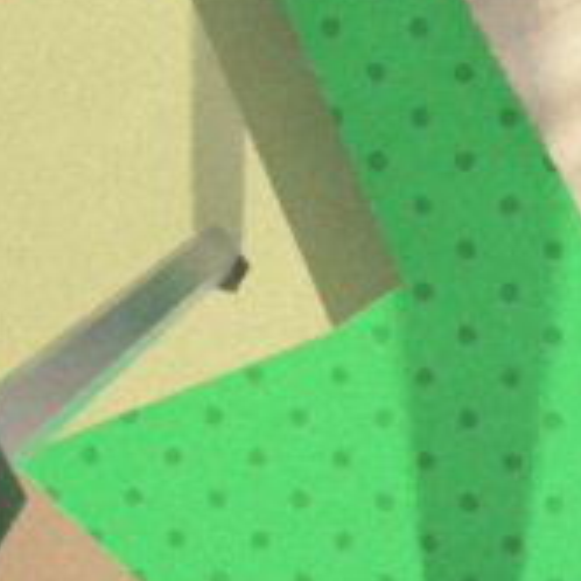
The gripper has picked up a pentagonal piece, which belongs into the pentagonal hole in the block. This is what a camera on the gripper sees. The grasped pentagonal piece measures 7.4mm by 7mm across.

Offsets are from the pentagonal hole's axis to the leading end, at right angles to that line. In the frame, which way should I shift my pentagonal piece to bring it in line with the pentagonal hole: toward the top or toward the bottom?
bottom

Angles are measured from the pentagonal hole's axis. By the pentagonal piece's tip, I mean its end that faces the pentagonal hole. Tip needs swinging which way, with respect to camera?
Toward the camera.

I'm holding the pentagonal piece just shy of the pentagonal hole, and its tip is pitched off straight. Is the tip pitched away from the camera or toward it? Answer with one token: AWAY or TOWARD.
AWAY

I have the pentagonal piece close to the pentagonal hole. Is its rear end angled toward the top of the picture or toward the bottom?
Bottom

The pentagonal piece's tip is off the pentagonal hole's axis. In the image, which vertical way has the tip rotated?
Up
